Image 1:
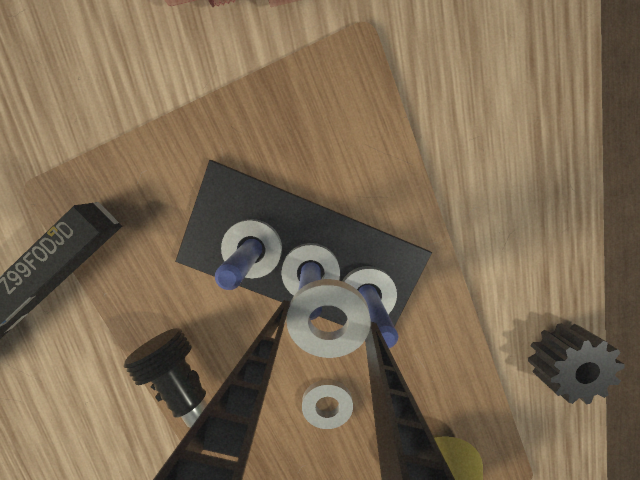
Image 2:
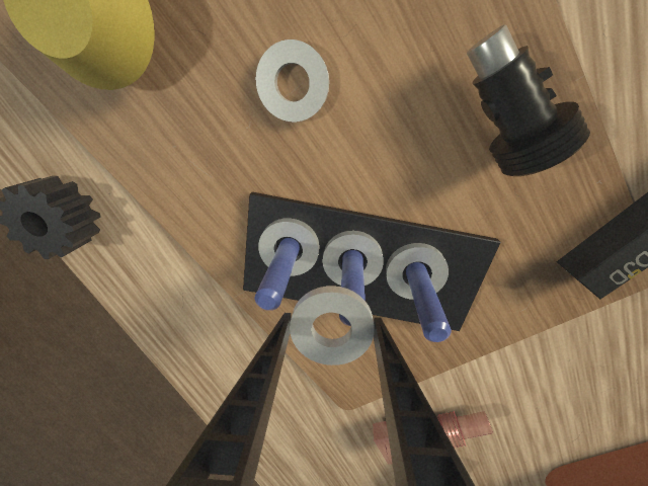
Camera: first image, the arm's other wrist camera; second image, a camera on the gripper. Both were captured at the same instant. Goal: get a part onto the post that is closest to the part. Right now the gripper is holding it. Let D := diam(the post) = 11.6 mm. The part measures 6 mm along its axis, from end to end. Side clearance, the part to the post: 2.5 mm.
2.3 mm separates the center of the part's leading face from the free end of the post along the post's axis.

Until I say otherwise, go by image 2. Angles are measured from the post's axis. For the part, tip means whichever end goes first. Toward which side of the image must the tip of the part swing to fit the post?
Right

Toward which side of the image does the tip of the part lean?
Left

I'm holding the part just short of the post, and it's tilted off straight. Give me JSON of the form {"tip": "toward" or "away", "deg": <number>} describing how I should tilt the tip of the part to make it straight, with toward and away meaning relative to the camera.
{"tip": "toward", "deg": 7}

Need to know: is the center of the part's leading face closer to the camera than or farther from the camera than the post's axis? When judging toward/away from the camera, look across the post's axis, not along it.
Farther
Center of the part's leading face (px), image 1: (328, 315)
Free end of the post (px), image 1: (308, 310)
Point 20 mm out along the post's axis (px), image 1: (307, 333)
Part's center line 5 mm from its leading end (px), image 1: (328, 321)
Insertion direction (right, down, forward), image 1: [-0.01, -0.21, 0.98]
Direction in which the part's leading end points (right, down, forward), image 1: [0.05, -0.32, 0.95]
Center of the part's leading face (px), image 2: (332, 322)
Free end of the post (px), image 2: (352, 318)
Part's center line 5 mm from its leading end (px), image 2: (331, 329)
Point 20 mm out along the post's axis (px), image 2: (352, 353)
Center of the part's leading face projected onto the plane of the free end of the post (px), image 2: (332, 318)
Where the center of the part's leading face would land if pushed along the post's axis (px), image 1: (328, 312)

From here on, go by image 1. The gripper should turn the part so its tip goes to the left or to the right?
So the tip goes to the left.

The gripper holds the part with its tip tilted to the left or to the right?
The tip is tilted to the right.
